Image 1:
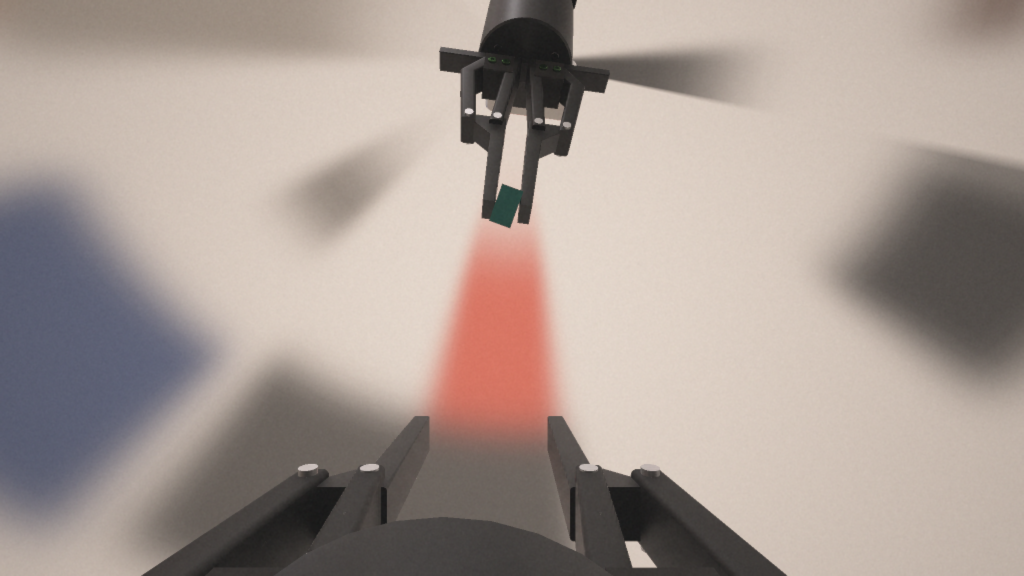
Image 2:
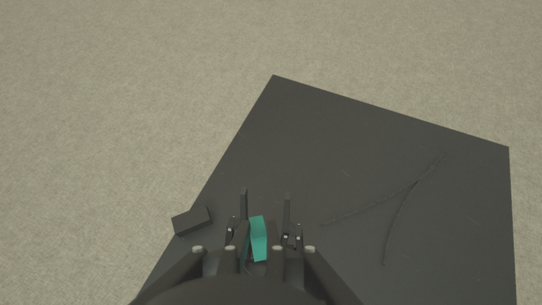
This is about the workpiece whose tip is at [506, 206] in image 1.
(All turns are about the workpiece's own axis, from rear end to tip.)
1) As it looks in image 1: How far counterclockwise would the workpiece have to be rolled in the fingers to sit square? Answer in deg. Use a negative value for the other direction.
12
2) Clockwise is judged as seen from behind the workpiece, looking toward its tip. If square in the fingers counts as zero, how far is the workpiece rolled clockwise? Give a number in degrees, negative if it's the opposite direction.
-12
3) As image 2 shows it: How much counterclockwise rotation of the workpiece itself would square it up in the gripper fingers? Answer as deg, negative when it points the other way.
-12
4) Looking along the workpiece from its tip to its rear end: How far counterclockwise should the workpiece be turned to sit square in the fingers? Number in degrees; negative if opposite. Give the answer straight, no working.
12
